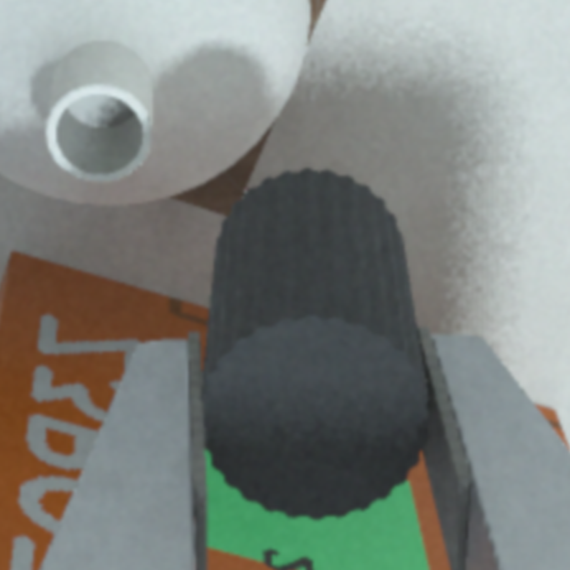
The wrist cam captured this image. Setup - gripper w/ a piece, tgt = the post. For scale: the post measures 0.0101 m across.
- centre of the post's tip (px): (99, 134)
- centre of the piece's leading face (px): (309, 257)
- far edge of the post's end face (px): (103, 183)
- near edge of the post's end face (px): (95, 85)
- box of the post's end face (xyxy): [46, 85, 152, 183]
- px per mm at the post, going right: 10.6
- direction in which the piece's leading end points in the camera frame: [0.05, -0.39, 0.92]
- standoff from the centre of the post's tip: 27.0 mm
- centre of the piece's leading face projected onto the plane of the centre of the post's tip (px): (287, 125)

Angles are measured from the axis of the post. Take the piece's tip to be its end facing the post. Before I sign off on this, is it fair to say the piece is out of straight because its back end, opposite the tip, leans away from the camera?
No

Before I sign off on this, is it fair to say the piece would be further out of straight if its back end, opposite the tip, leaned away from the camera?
No

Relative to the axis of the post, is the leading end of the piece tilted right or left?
right

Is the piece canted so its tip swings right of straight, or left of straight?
Right

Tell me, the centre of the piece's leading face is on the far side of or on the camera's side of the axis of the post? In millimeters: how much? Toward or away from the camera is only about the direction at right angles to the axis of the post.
0.0 mm

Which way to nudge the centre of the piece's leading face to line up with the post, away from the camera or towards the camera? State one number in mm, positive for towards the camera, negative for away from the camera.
0.0
